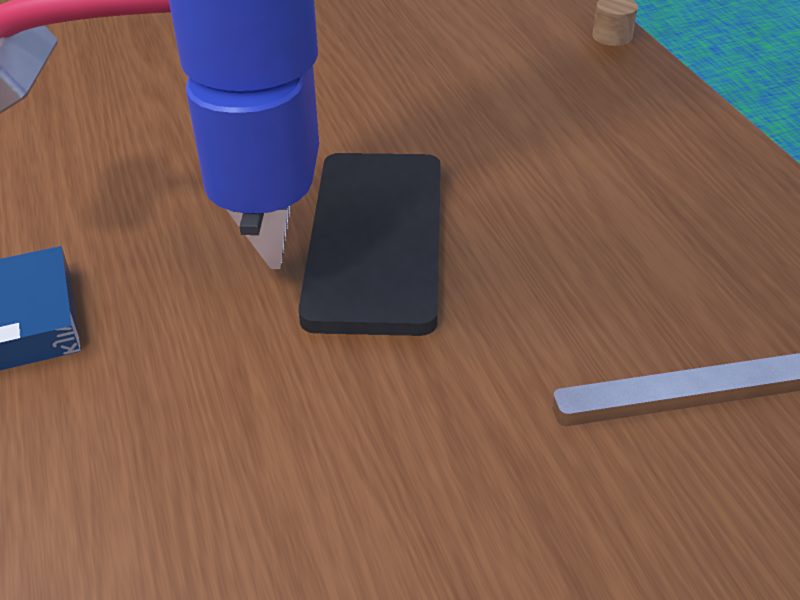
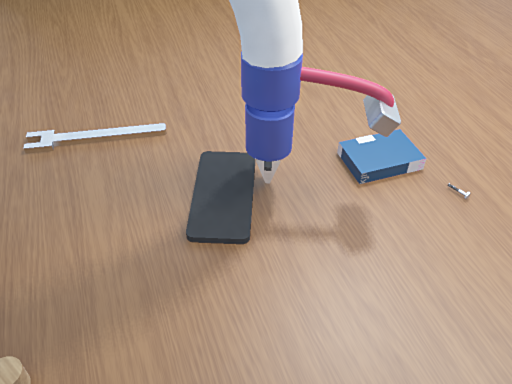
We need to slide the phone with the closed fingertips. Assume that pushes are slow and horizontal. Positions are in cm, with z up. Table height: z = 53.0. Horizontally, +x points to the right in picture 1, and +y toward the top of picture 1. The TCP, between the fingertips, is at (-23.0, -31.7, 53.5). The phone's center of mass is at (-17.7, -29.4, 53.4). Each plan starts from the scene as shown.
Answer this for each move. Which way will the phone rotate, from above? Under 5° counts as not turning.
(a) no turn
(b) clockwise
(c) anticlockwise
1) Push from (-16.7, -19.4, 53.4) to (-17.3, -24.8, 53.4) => a
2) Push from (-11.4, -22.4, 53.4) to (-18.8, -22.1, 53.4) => c
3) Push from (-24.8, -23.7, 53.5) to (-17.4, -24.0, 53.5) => b
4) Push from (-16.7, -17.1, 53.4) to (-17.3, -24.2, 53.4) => a
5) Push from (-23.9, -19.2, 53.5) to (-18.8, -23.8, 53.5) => b
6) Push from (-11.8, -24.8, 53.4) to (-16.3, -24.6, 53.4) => c
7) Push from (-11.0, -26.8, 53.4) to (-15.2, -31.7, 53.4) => b
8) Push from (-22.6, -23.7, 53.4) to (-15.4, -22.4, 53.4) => b
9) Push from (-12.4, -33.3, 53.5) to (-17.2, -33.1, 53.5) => b
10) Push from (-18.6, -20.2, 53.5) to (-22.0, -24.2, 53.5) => c
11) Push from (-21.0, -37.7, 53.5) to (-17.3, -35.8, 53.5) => c
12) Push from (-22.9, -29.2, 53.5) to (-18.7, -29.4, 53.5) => a
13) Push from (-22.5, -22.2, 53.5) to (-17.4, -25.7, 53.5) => b
